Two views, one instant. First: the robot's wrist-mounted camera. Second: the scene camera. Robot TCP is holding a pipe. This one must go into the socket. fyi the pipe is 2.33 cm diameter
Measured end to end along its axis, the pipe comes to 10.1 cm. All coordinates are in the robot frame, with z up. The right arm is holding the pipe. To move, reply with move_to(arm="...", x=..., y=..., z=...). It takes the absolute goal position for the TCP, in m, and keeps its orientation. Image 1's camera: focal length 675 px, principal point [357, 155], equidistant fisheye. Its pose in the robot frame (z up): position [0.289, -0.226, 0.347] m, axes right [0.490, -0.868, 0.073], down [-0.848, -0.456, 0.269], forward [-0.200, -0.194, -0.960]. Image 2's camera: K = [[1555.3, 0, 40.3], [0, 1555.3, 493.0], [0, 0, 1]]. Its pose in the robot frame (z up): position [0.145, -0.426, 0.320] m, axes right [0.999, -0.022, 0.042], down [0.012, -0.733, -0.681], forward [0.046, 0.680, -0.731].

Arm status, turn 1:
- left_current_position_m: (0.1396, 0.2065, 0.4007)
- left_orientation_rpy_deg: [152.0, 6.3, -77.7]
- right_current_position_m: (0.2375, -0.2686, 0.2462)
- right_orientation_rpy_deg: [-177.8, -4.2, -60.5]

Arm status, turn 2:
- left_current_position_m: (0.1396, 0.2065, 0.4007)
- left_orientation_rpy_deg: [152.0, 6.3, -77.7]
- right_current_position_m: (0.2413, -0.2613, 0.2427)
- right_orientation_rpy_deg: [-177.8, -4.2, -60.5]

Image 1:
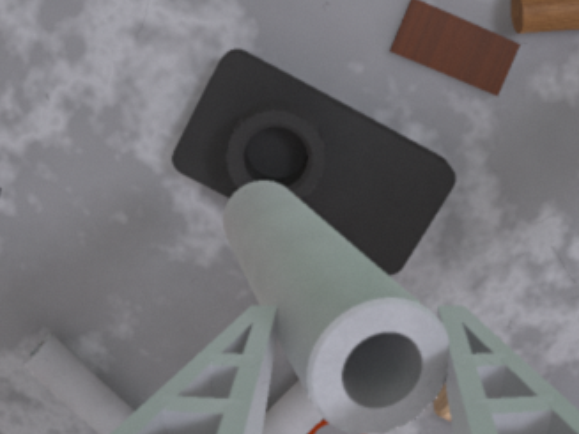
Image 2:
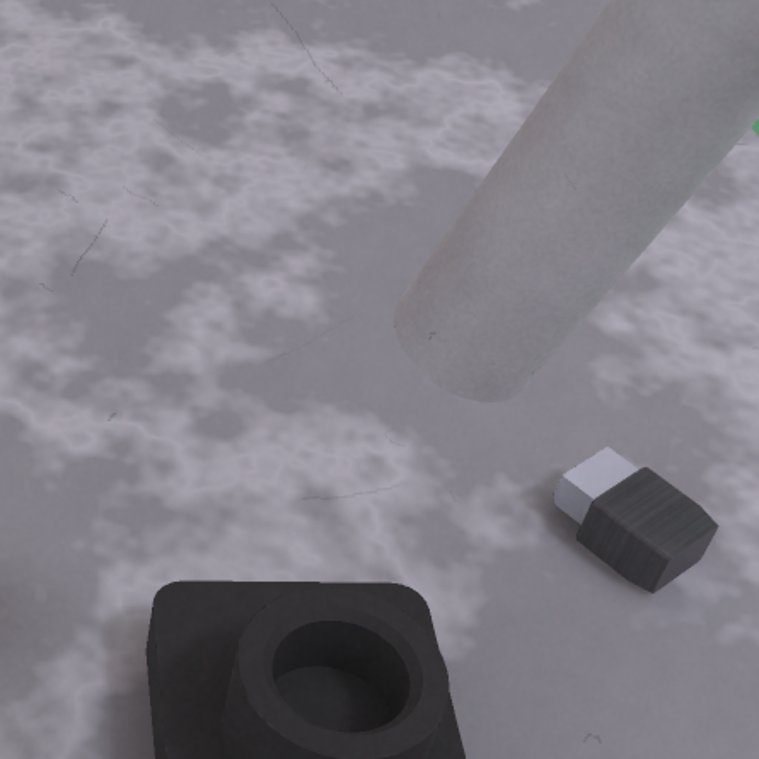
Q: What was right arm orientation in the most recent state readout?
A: [-177.8, -4.2, -60.5]

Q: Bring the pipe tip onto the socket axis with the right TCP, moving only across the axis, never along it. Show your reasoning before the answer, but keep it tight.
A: Now at (0.2413, -0.2613, 0.2427)
Move by (-0.0041, -0.0024, 0.0000)
x: 0.2413 - 0.0041 = 0.2372
y: -0.2613 - 0.0024 = -0.2637
z: 0.2427 + 0.0000 = 0.2427
So: move_to(arm="right", x=0.2372, y=-0.2637, z=0.2427)
